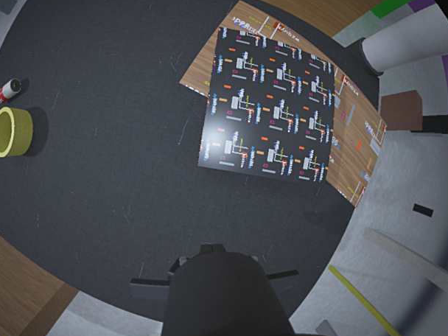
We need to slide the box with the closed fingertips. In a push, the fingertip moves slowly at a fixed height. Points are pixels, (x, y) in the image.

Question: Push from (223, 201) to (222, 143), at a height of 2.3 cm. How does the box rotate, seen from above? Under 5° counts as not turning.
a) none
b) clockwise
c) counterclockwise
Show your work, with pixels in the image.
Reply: In the image, it goes mostly up.
The center of mass is at (271, 108).
The push's line passes left of the center of mass.
Pushing up, left of the center of mass, turns it clockwise.
Answer: b
